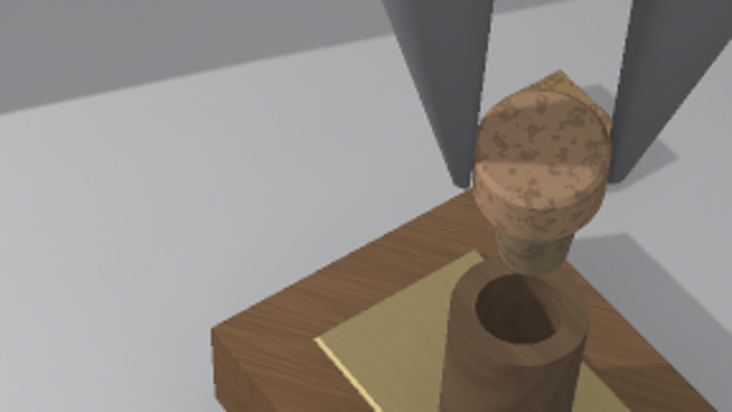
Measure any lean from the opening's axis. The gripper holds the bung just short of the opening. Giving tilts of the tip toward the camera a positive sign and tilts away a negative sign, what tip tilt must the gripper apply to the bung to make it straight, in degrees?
+13°

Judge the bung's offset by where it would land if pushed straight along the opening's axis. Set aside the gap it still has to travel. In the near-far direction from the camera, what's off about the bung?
It's too near the camera.

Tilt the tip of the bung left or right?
Left

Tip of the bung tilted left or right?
Right

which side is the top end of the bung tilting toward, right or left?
left
